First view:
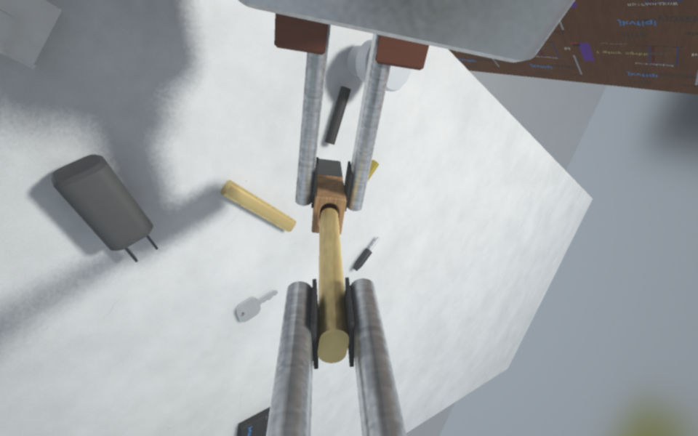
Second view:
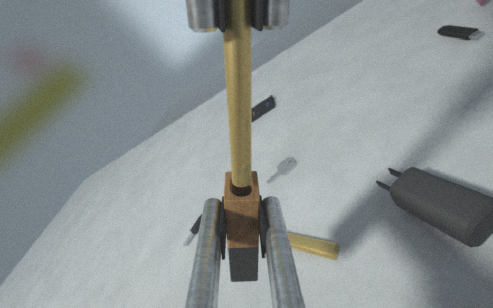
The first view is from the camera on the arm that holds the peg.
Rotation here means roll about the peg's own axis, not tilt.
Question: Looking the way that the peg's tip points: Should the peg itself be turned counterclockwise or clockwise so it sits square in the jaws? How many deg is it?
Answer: Counterclockwise, 9°
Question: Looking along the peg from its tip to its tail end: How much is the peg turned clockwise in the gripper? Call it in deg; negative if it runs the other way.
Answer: -9
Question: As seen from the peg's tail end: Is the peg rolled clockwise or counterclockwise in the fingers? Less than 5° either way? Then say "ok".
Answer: Clockwise
